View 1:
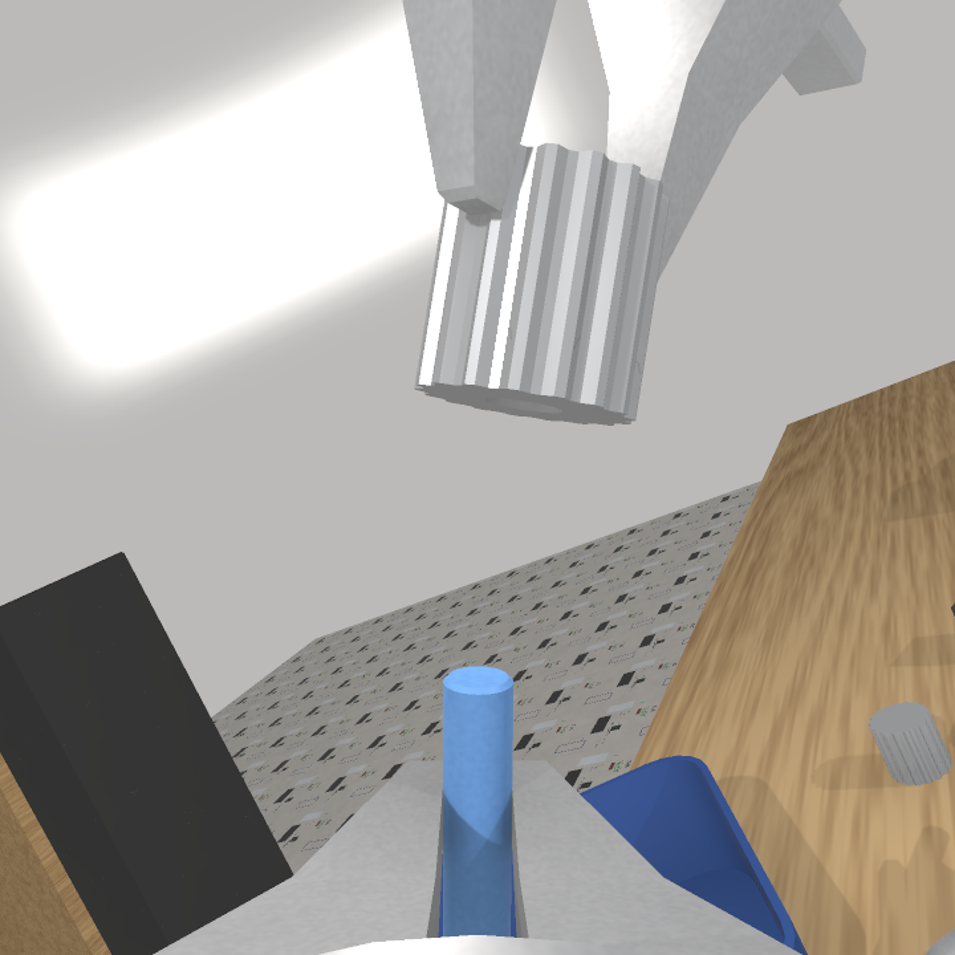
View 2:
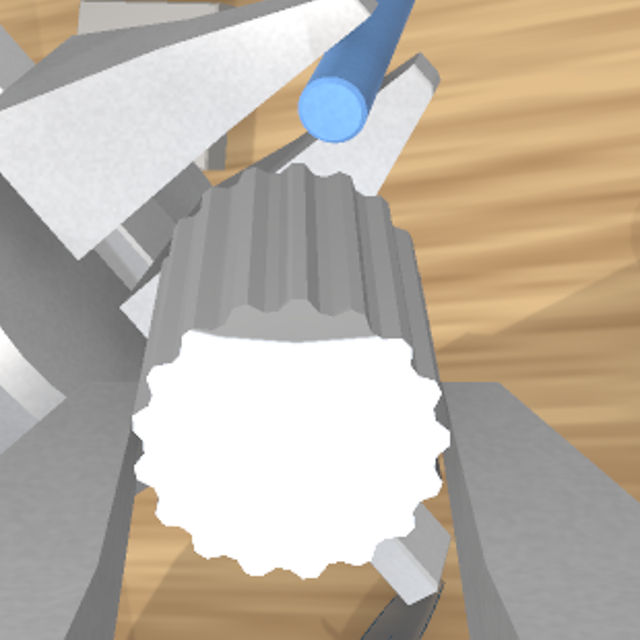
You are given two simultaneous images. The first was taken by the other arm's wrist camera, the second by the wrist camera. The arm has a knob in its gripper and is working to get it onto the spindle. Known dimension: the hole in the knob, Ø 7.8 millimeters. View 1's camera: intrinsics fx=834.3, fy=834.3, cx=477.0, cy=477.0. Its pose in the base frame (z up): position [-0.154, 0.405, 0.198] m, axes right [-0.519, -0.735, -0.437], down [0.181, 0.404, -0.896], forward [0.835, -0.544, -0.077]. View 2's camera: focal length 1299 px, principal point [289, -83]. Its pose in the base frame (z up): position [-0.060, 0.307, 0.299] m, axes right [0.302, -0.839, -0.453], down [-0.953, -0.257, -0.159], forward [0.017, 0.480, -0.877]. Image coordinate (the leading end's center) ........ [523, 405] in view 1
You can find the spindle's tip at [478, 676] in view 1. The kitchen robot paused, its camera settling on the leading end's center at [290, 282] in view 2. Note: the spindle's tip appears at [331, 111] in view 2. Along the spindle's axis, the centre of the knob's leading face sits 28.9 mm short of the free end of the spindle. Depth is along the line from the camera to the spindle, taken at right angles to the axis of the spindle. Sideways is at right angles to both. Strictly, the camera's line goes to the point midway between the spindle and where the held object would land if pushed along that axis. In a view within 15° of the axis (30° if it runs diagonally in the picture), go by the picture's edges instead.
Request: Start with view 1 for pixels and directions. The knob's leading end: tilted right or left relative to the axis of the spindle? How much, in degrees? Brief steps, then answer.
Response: Leading end at [523, 405]
20 mm back along its center line: [554, 210]
If it were straight, that would be at [526, 200]
The difference has a component of 29.7 px right
At about 10.09 px/mm, that's 29.7 / 10.09 = 2.9 mm
Its tail end leans asin(2.9 / 20) = 8° that way, so its leading end points left
=> 8° left
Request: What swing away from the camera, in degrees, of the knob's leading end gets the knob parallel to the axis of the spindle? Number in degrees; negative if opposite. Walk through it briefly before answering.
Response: If it were straight, the knob would be seen about 88° from end-on
It's seen about 97° from end-on
Its tail end leans 97 - 88 = 9° away from the camera, so its leading end points towards the camera
=> +9
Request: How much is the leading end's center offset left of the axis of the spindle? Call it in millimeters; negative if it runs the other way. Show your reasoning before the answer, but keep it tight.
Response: Leading end at [523, 405], spindle at [478, 676]
Gap along the axis ≈ 28.9 mm
Pushed straight on, it lands at [520, 683]
Its miss has a component of 41.8 px right
Scale that way ≈ 9.46 px/mm
Offset = 41.8 / 9.46 = 4.4 mm
=> -4.4
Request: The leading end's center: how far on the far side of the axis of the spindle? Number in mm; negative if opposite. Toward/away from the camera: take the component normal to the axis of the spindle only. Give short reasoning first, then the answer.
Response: View 1: leading end at [523, 405], spindle at [478, 676]
View 2: leading end at [290, 282], spindle at [331, 111]
Let g be the gap along the axis, d the offset away from view 1's camera, and s the offset to the right in view 1
s ≈ 4.4 mm
In view 1 it looks 26.5 mm out along the axis: 0.94 g + 0.35 d - 0.01 s = 26.5
In view 2 it looks 14.6 mm out along the axis: 0.4 g - 0.83 d + 0.4 s = 14.6
Solving: g = 28.8 mm, d = -1.6 mm
=> -1.6
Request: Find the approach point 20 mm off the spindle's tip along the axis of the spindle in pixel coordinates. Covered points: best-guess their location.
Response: [479, 491]
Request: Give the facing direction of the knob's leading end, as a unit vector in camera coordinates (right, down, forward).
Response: [-0.16, 0.99, -0.02]
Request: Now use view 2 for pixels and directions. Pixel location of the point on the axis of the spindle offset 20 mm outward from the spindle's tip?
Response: [293, 189]
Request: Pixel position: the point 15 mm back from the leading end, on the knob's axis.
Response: [290, 384]
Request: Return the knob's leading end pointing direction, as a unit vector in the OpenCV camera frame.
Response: [0.00, -0.24, 0.97]
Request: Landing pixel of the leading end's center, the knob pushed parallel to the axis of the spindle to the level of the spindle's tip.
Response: [345, 152]
